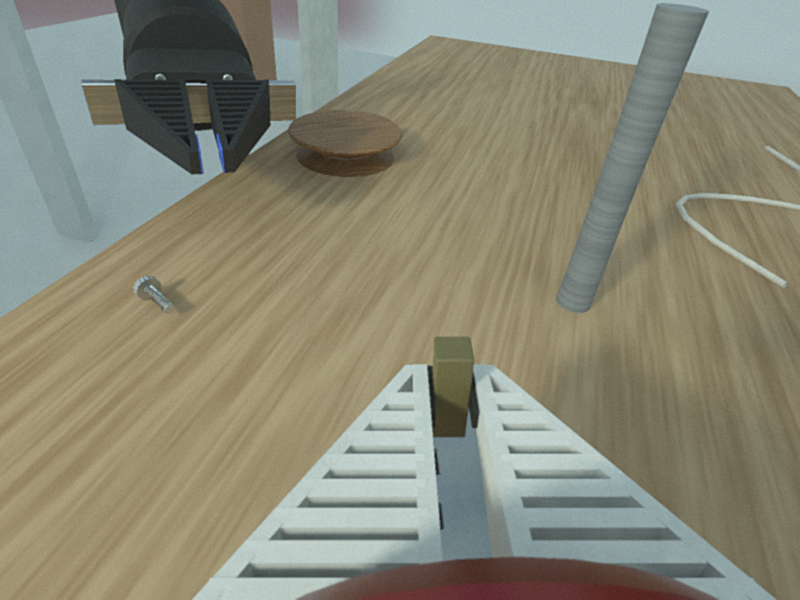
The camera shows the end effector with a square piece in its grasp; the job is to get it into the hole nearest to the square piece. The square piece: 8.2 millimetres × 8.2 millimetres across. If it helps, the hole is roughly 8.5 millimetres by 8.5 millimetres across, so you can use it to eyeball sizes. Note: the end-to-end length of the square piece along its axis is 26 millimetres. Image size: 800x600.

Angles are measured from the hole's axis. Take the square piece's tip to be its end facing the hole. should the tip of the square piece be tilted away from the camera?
yes

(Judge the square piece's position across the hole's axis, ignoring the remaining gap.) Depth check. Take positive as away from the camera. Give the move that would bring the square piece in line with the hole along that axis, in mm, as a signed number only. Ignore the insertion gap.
-0.8

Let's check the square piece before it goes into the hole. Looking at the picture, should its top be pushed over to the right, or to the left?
Right

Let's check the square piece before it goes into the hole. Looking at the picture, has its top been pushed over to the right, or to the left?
Left

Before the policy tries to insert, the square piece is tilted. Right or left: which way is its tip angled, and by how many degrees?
Right, 5 degrees
